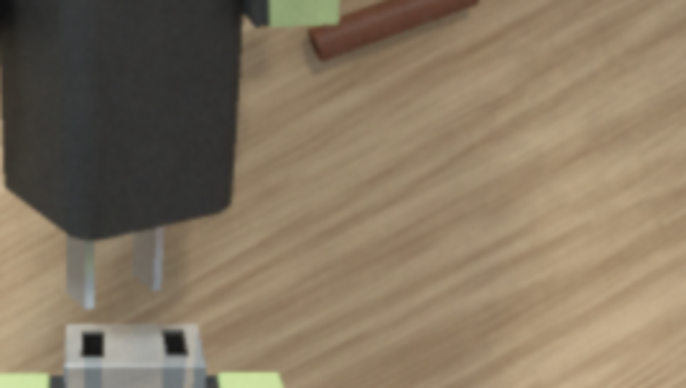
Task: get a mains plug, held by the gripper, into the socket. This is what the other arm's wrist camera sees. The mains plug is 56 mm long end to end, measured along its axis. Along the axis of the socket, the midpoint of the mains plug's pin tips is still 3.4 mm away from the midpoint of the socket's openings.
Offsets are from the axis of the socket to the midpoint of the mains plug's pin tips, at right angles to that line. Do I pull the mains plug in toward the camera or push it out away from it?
Pull it in toward the camera, 10 mm.
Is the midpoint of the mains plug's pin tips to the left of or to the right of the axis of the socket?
Left
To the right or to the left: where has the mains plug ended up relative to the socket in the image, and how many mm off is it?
To the left, 3 mm
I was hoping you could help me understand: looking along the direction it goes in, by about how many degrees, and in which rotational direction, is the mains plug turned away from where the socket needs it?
30° counterclockwise
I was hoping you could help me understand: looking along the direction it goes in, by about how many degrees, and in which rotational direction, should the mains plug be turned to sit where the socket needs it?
30° clockwise
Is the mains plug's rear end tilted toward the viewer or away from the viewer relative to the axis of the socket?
Toward
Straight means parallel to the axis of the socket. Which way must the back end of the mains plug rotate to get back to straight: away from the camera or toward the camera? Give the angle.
Away from the camera, 2°
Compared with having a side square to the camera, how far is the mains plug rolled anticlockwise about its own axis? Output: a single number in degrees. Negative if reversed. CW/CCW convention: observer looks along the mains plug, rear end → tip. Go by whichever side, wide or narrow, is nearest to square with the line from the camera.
32
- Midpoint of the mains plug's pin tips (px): (113, 292)
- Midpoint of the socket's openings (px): (133, 342)
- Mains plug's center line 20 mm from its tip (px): (116, 177)
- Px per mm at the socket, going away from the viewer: 3.2
